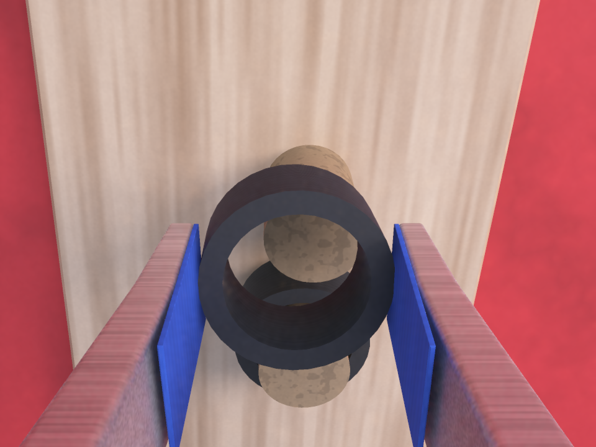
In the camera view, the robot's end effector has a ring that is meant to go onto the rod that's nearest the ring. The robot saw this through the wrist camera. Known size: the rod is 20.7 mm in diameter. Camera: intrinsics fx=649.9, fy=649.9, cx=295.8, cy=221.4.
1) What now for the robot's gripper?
Tilt the ring's back end 2° left and 7° to the far side, pivoting on its leading end. Shift the ring 4 mm right and 3 mm to the far side. Then slide it straight on.
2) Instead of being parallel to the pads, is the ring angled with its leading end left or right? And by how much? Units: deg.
left, 3°
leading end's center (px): (292, 247)
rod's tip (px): (314, 239)
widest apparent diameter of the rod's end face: 103 px
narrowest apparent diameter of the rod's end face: 89 px
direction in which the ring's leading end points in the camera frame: [-0.06, -0.34, 0.94]
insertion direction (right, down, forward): [-0.03, -0.46, 0.89]
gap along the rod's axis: 9 mm
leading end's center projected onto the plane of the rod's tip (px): (291, 226)
